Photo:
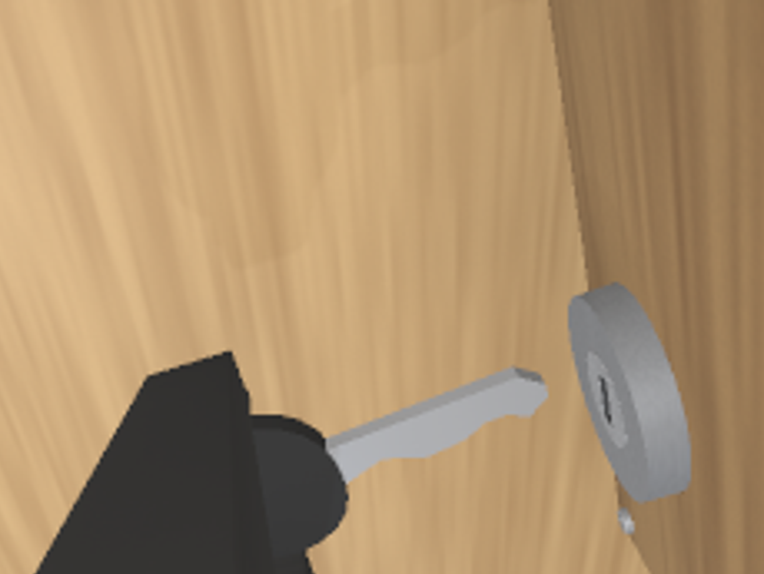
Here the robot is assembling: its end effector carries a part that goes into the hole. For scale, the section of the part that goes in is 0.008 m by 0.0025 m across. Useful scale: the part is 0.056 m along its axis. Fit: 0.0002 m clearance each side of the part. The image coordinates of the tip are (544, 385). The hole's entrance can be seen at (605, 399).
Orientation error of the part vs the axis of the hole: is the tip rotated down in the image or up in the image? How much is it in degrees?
up, 3 deg
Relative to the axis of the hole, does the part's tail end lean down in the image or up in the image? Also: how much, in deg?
down, 3 deg
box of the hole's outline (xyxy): [598, 370, 612, 428]
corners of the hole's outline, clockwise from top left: (598, 370), (606, 382), (612, 428), (605, 416)
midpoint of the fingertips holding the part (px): (239, 482)
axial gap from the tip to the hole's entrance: 7.5 mm
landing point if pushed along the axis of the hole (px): (600, 367)
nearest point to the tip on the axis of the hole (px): (551, 416)
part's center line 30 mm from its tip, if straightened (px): (333, 452)
